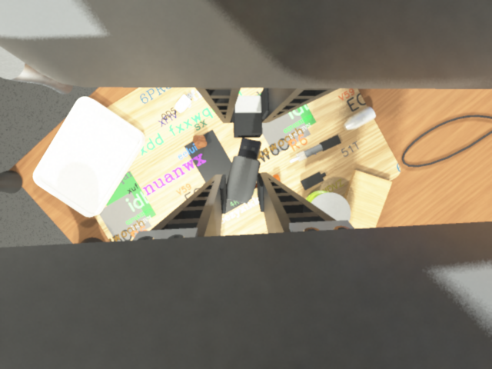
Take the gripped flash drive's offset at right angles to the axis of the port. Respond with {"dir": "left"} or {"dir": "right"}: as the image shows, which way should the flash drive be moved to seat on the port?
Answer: {"dir": "left"}
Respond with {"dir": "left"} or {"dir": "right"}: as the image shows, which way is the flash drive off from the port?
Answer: {"dir": "right"}
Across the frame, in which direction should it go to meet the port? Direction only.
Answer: left
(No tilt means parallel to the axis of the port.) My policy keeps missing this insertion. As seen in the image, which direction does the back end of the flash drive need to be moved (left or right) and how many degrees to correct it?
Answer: Right, 16 degrees
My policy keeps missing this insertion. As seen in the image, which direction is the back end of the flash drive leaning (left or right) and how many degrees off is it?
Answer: Left, 16 degrees
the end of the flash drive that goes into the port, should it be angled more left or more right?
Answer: left
